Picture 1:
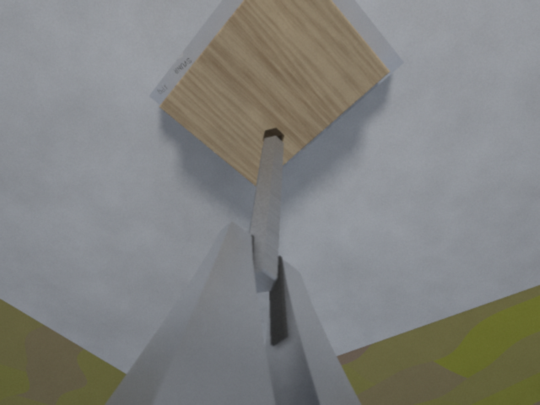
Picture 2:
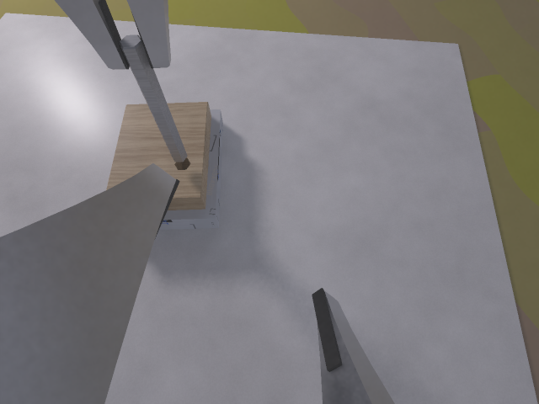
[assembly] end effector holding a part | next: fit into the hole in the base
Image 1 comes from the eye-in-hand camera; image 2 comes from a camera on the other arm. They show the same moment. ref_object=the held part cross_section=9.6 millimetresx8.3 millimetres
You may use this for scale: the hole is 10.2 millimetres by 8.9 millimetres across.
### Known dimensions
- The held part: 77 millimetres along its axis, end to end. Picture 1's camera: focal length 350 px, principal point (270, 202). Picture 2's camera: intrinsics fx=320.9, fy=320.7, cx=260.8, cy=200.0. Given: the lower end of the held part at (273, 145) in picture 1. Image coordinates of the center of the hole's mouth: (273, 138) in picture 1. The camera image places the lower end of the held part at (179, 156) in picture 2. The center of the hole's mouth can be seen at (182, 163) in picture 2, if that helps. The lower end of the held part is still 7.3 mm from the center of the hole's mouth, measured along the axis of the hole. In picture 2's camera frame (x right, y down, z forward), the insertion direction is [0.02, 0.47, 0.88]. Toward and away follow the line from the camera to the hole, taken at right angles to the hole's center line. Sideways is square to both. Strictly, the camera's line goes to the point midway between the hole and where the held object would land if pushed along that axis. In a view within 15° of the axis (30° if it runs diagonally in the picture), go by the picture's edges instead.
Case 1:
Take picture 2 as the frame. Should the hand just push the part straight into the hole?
Yes. It's lined up and straight, so slide it straight in.
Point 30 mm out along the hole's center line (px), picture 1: (270, 171)
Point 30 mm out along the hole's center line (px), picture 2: (169, 132)
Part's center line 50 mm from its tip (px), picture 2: (152, 93)
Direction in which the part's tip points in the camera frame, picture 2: [0.03, 0.46, 0.89]
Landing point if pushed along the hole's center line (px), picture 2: (182, 163)
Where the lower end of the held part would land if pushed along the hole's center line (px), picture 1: (273, 138)
